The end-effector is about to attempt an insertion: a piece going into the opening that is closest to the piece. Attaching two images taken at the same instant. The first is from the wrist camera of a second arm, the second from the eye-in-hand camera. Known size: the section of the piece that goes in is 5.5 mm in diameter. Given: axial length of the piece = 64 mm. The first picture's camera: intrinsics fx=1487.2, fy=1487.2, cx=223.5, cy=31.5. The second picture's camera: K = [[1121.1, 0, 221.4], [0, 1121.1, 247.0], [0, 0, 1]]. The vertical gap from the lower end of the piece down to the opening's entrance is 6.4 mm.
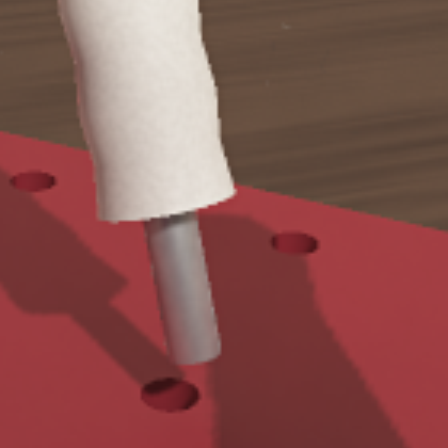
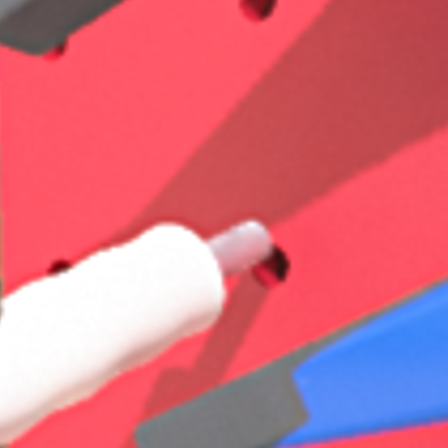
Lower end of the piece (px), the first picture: [195, 357]
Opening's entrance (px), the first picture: [170, 394]
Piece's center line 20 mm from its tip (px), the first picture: [159, 166]
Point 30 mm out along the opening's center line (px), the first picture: [180, 134]
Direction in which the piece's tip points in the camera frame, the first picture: [0.18, 0.98, 0.05]
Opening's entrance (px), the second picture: [270, 265]
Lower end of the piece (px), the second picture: [256, 240]
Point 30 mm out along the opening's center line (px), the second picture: [147, 264]
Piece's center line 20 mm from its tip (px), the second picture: [158, 290]
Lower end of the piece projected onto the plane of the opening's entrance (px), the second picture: [278, 241]
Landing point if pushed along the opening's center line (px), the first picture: [192, 410]
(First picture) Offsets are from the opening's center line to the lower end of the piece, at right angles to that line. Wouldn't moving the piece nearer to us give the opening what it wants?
No
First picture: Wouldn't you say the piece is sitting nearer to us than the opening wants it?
Yes
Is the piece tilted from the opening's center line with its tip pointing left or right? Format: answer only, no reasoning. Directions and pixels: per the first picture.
Right
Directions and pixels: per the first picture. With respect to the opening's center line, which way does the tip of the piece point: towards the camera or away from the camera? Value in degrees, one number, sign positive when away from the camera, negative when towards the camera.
-17
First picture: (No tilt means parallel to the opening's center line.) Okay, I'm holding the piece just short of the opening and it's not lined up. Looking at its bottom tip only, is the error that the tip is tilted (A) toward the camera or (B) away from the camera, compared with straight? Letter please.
A
